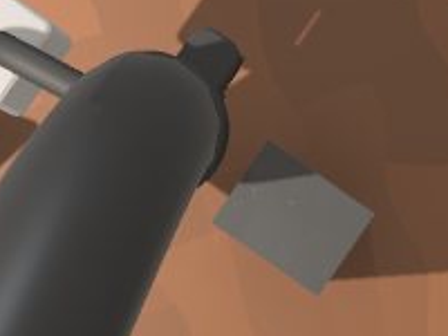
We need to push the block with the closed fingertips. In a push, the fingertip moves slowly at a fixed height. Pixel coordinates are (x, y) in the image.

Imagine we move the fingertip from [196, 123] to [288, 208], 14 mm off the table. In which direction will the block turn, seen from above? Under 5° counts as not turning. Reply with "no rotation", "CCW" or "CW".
no rotation
